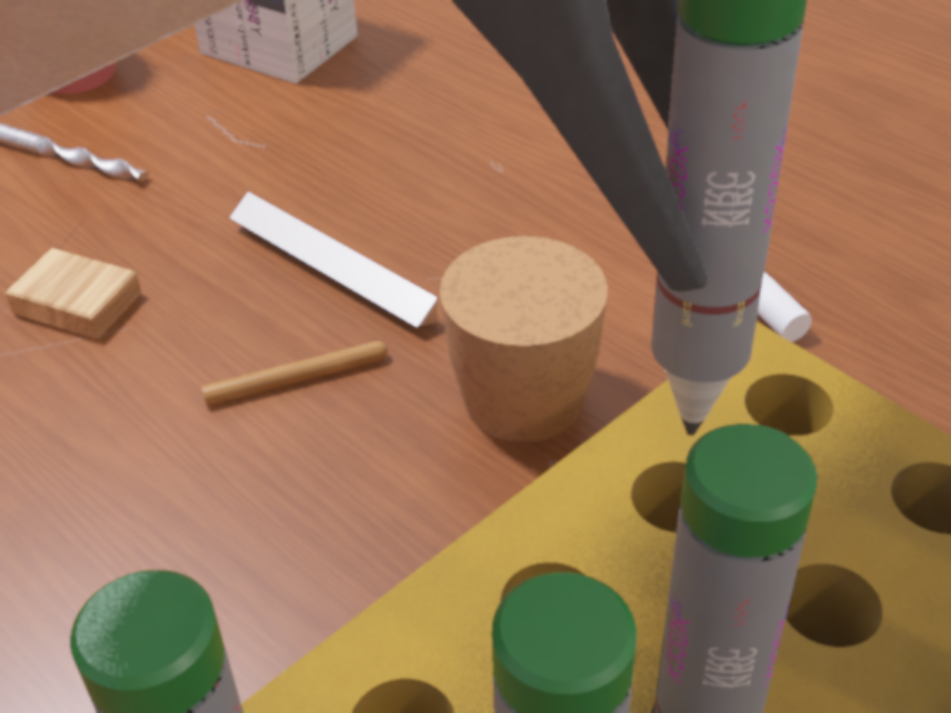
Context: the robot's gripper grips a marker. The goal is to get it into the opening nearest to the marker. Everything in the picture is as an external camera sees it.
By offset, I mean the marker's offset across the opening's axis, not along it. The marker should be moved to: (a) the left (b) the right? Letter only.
a
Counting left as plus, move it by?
0.9 mm
